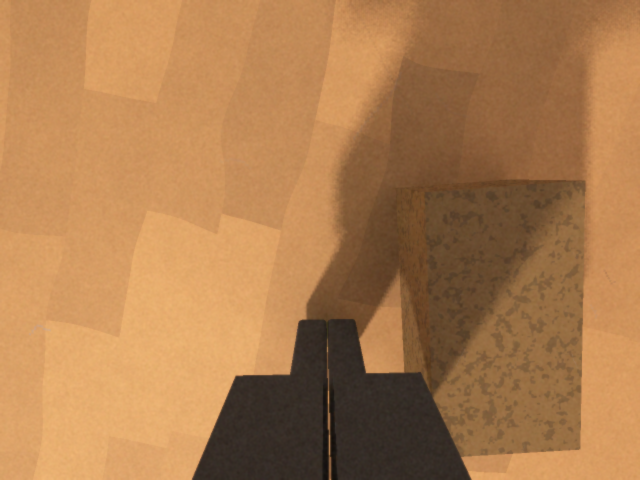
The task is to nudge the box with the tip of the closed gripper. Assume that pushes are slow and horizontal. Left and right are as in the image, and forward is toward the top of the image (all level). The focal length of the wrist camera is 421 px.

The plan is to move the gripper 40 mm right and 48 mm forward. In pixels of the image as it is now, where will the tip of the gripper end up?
[457, 189]

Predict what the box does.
It slides, and turns clockwise by about 30° (seen from above).
